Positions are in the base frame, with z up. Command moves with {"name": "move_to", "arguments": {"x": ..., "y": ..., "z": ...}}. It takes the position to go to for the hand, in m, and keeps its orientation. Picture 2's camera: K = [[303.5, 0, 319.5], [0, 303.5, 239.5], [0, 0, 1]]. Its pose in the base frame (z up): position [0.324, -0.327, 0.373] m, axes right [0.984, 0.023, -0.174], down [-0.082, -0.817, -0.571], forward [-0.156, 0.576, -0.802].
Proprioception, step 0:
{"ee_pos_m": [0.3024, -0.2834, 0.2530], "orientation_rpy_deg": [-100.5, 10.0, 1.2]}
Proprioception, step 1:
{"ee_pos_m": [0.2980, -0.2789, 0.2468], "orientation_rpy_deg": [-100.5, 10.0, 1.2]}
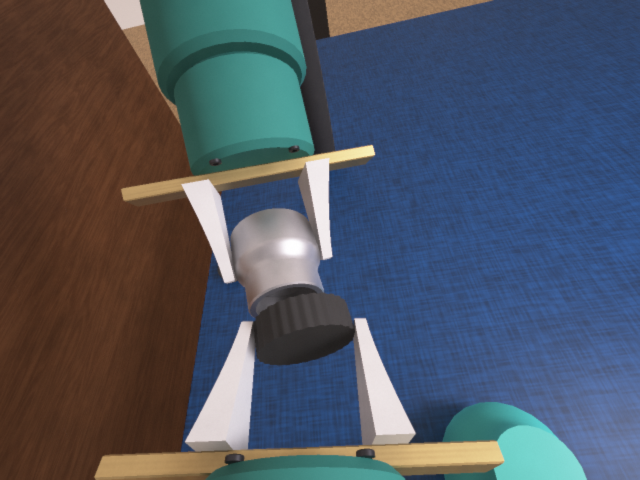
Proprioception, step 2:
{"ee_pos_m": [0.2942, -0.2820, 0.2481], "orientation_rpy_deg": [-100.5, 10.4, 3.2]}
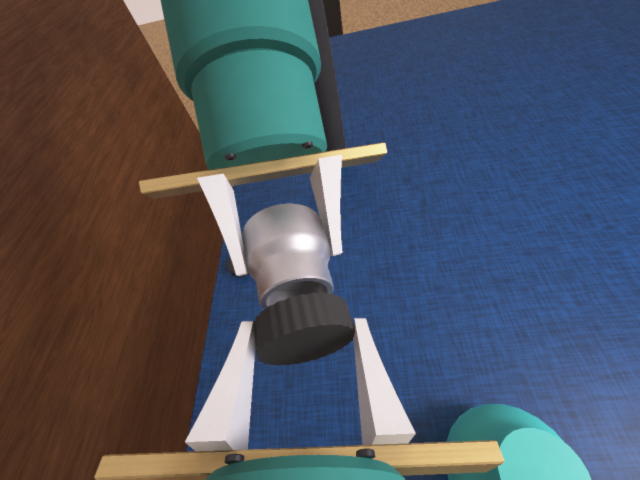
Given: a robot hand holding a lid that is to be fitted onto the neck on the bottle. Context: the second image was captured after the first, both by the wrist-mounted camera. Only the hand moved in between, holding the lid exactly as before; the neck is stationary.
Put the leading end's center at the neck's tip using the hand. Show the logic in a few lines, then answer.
Now at [0.2942, -0.2820, 0.2481]
Move by [-0.0024, 0.0095, -0.0005]
x: 0.2942 - 0.0024 = 0.2918
y: -0.2820 + 0.0095 = -0.2725
z: 0.2481 - 0.0005 = 0.2476
So: {"name": "move_to", "arguments": {"x": 0.2918, "y": -0.2725, "z": 0.2476}}
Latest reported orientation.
[-100.5, 10.4, 3.2]
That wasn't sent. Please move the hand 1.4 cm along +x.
{"name": "move_to", "arguments": {"x": 0.3082, "y": -0.2820, "z": 0.2481}}
